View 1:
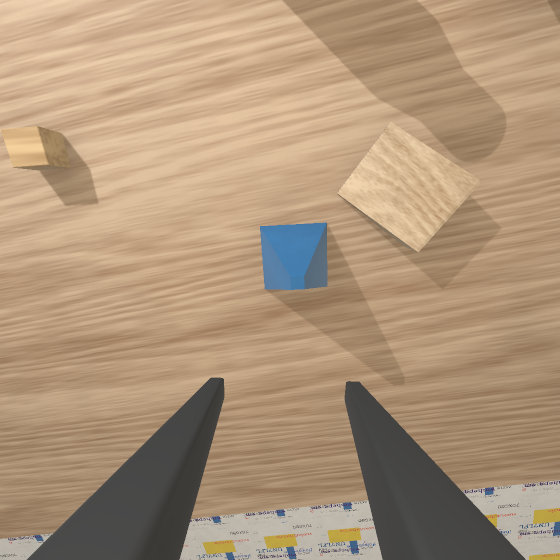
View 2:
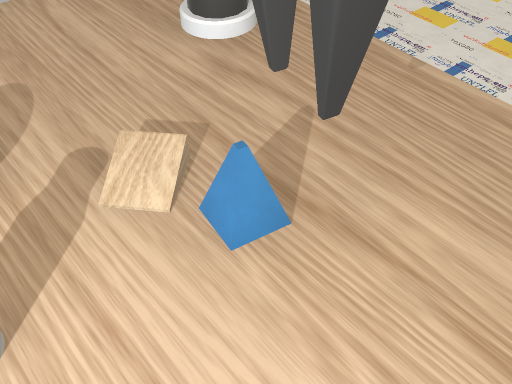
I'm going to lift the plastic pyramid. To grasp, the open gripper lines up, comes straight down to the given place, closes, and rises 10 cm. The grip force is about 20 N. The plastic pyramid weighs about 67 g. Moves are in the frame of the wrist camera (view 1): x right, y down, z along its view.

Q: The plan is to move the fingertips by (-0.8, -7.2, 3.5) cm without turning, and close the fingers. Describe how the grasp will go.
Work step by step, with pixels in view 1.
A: Open fingertips: (223, 249) and (318, 251)
Their height above the table: 4.8 cm
Way in: clear.
The fingers overlap it by 1.0 cm from their tips.
They meet a corner or a slope.
That's too steep for friction to hold.
Answer: It slips out as the fingers close.

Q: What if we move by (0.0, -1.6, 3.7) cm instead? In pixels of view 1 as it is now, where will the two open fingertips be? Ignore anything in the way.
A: (236, 338) and (331, 340)

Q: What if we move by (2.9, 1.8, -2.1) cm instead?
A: (282, 449) and (427, 453)

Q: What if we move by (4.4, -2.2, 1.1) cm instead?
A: (309, 338) and (421, 340)

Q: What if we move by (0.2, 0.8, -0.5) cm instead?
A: (225, 406) and (351, 410)

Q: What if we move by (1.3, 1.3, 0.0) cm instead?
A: (249, 412) and (370, 416)

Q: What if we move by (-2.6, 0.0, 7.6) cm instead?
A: (210, 348) and (287, 350)
